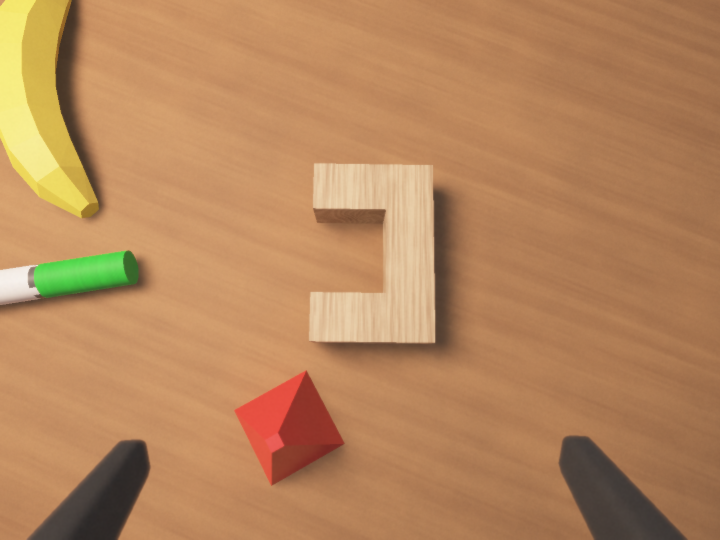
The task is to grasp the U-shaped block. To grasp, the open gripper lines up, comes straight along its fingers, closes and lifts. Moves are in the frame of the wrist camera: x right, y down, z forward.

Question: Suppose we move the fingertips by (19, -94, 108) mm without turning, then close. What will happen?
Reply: The fingers miss it, and close on air.

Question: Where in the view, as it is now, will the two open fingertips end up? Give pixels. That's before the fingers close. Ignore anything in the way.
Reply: (300, 141) and (503, 141)

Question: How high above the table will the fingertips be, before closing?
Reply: 38 mm
